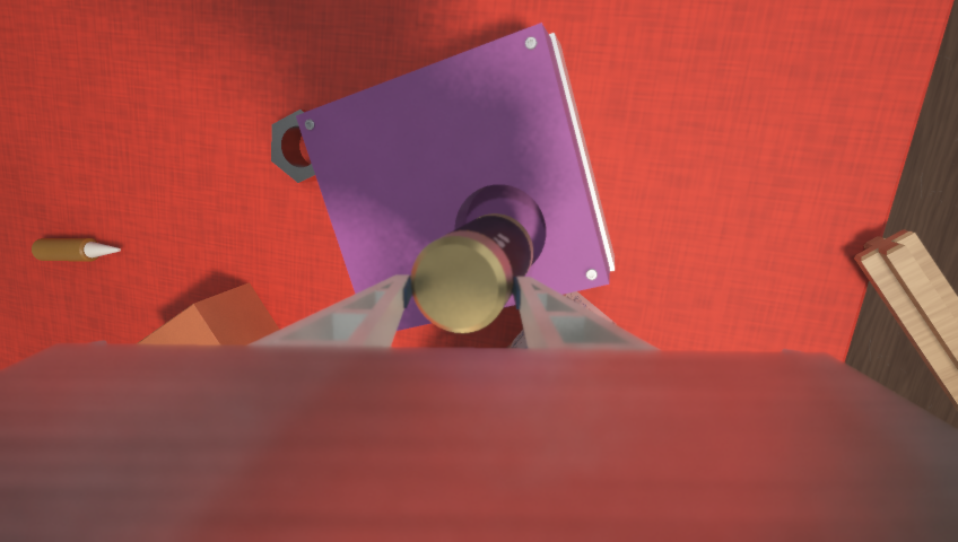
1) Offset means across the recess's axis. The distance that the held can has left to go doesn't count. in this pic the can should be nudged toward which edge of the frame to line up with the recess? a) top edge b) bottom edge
a

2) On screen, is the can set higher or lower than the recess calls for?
lower

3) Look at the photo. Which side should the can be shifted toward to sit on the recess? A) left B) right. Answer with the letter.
A

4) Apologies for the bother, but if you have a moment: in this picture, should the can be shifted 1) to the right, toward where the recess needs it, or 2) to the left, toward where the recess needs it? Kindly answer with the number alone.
2
